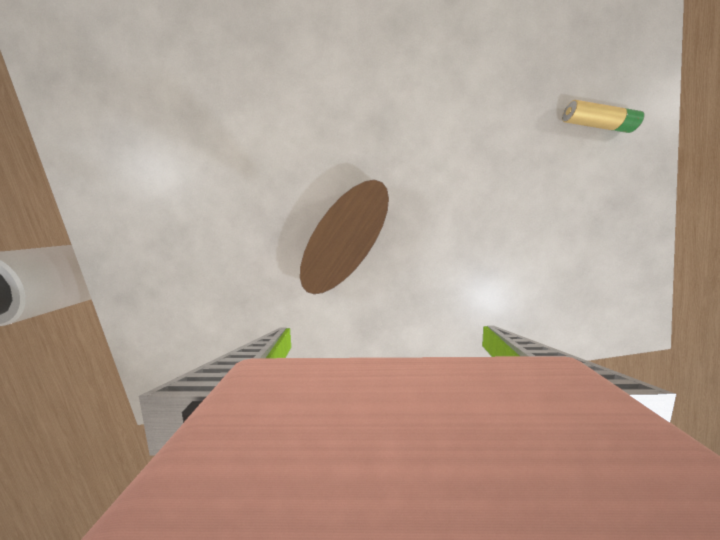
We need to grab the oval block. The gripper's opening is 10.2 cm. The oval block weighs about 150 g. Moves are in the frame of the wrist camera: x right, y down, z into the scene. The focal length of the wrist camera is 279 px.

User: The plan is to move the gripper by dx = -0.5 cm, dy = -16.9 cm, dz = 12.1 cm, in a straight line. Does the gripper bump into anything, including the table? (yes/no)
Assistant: no

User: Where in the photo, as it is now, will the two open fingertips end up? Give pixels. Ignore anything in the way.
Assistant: (316, 133) and (422, 131)

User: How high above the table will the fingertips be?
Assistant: 4.3 cm
